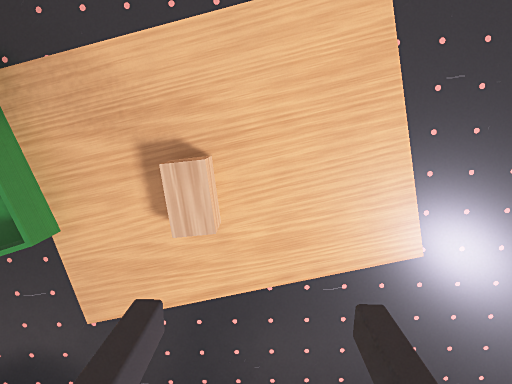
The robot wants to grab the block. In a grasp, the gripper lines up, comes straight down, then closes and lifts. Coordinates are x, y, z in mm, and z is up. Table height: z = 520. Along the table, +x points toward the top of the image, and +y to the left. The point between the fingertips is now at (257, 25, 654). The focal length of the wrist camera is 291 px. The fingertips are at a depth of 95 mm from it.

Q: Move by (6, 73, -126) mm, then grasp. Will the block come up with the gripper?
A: No.

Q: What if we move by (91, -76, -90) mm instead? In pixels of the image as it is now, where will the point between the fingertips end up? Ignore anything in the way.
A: (397, 72)
